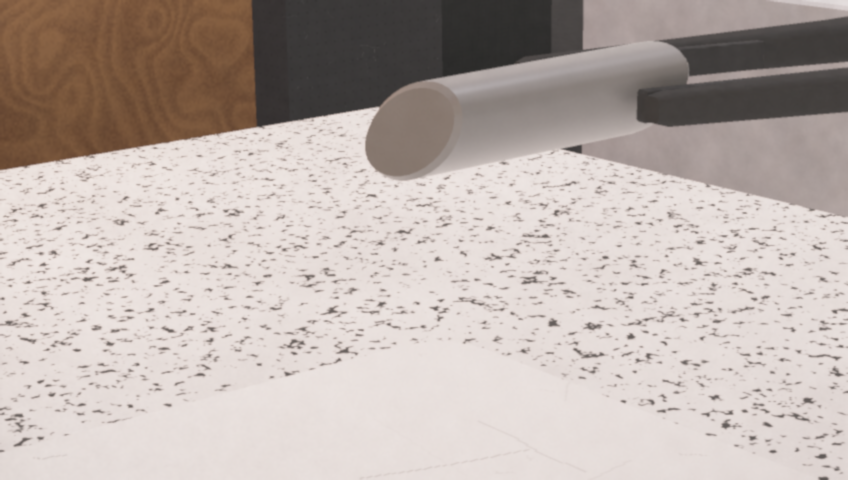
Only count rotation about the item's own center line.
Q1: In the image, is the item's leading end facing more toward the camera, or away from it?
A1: toward
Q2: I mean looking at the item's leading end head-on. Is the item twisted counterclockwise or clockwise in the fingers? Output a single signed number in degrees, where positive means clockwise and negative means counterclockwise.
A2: -23
